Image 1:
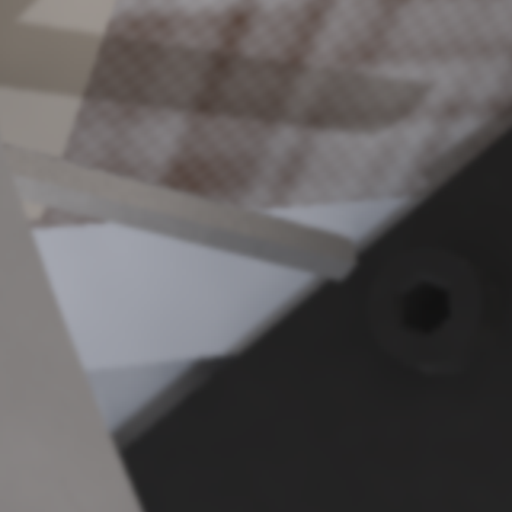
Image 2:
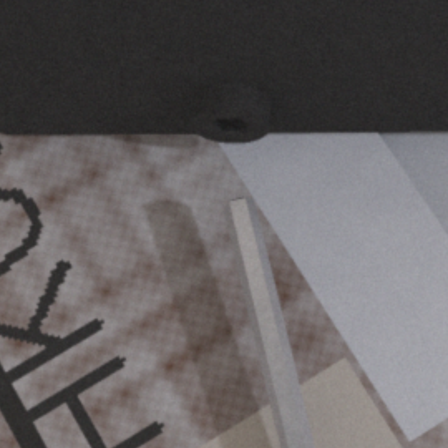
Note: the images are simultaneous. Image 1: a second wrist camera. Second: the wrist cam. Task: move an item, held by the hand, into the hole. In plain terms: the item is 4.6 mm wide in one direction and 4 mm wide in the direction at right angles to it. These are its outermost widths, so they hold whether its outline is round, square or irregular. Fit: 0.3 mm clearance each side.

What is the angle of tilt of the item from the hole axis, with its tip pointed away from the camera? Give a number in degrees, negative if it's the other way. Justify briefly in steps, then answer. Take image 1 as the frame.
If it were straight, the item would be seen about 35° from end-on
It's seen about 46° from end-on
Its back end leans 46 - 35 = 11° farther from the camera, so its tip points closer to the camera
=> -11
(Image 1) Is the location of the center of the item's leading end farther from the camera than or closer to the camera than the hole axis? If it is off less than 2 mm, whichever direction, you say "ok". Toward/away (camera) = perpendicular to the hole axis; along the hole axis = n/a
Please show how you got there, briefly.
Image 1: tip at (340, 257), hole at (422, 304)
Image 2: tip at (238, 201), hole at (230, 127)
Let g be the gap along the axis, d the offset away from image 1's camera, and s the offset downward in image 1
s ≈ -0.2 mm
In image 1 it looks 7.8 mm out along the axis: 0.53 g + 0.85 d = 7.8
In image 2 it looks 10.2 mm out along the axis: 0.91 g + 0.36 d - 0.22 s = 10.2
Solving: g = 10.0 mm, d = 2.9 mm
=> farther
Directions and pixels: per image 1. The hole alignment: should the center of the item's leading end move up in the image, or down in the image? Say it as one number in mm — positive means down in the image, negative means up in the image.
+0.2
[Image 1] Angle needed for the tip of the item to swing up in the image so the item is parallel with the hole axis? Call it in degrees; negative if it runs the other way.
-11
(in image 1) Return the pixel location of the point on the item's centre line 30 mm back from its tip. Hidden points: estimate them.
(74, 187)
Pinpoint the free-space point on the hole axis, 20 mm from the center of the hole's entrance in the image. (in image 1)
(304, 239)
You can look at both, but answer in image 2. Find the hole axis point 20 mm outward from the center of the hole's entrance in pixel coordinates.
(226, 264)
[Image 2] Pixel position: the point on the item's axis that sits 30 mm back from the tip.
(287, 407)
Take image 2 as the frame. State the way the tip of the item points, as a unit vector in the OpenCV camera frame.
[-0.24, -0.96, 0.11]
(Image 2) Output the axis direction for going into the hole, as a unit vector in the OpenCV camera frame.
[0.00, -0.98, 0.19]
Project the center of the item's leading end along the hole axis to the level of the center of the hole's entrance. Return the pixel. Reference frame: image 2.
(239, 135)
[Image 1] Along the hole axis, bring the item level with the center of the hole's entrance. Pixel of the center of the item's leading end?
(397, 288)
